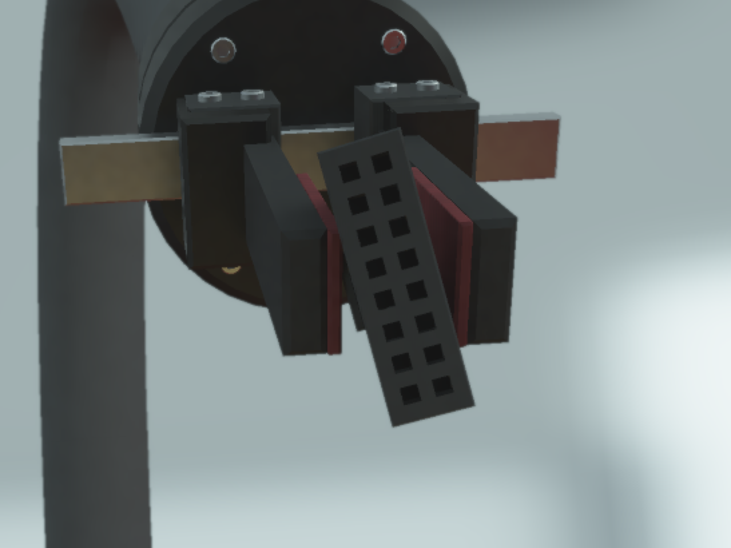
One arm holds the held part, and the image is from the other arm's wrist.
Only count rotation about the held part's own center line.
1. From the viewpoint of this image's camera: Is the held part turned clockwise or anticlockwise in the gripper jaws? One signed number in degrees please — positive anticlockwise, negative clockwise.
13
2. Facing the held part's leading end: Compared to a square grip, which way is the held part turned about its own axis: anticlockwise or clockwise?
Anticlockwise
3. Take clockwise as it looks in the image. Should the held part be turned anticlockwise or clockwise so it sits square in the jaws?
Clockwise
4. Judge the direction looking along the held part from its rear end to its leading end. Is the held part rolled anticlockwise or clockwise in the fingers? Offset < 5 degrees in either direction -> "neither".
Clockwise
